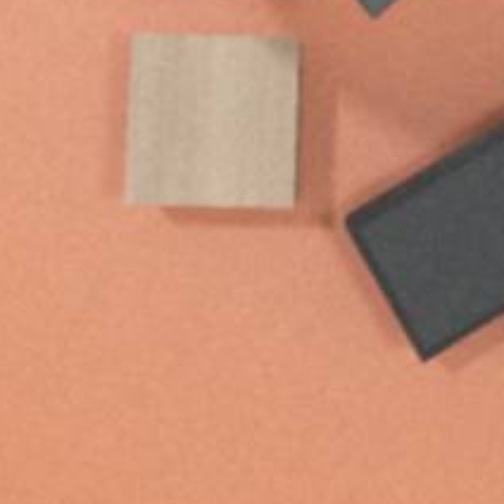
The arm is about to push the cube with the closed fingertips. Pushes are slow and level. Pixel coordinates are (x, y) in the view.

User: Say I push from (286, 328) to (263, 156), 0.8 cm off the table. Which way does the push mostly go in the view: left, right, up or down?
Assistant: up

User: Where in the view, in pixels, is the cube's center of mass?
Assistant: (220, 119)

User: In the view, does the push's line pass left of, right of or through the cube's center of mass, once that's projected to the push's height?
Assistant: Right of it

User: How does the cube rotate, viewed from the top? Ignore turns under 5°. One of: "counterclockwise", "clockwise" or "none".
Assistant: counterclockwise
